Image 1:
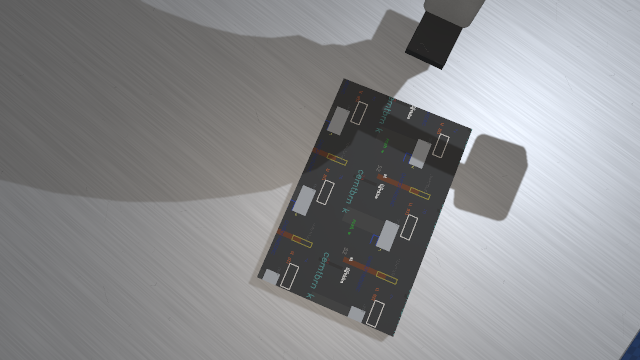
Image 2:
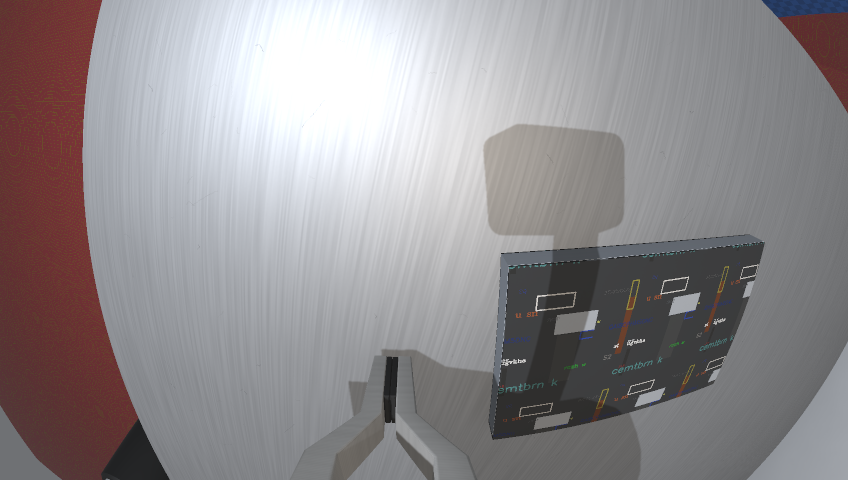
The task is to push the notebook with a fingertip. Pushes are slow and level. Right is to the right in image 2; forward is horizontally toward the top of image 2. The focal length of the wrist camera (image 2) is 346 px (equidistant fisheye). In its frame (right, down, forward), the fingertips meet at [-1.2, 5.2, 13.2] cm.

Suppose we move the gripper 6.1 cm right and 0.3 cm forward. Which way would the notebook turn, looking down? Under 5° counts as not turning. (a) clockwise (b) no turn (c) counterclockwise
b

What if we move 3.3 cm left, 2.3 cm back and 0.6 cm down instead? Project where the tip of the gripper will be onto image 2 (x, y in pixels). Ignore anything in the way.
[326, 395]

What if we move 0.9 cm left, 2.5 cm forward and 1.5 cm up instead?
[360, 344]

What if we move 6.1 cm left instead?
[253, 362]
